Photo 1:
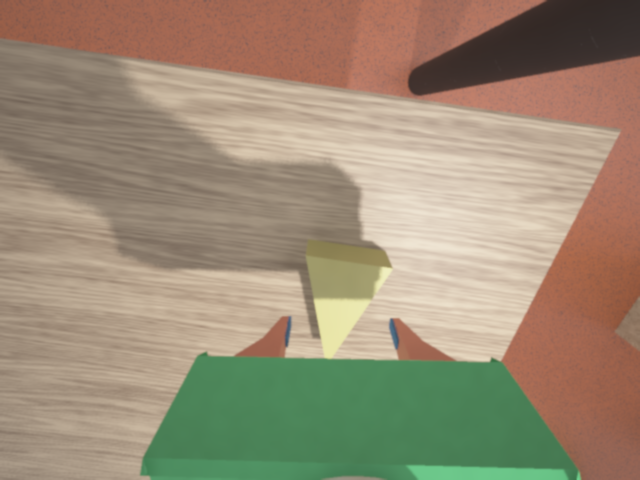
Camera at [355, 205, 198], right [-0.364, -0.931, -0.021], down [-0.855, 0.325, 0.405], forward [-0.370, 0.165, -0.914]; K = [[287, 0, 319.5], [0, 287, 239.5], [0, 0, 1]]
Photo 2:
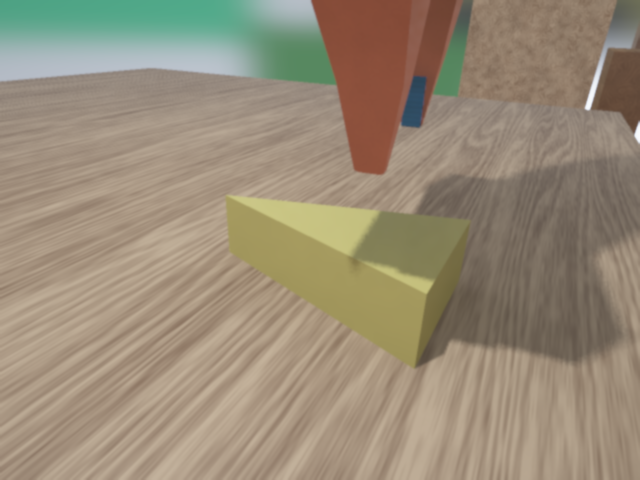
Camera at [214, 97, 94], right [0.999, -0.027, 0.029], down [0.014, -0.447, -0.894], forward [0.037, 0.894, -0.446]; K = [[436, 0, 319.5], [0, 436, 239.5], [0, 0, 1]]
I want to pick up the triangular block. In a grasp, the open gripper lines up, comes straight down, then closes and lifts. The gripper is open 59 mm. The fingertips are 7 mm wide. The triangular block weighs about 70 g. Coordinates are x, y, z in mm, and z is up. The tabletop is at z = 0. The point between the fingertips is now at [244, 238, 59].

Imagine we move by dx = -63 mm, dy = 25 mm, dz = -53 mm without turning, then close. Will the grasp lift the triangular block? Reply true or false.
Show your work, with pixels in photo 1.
Open fingertips: [300, 342] and [368, 344]
Their height above the table: 5 mm
Way in: clear.
The fingers overlap it by 22 mm from their tips.
Width at the pads: 3 mm
Once gripped, the pads press on it about 15° from head-on.
Weight: about 70 g
Center of mass: [340, 290], 61 mm horizontally from the middle of where it's gripped
The pads can hold that.
Answer: true
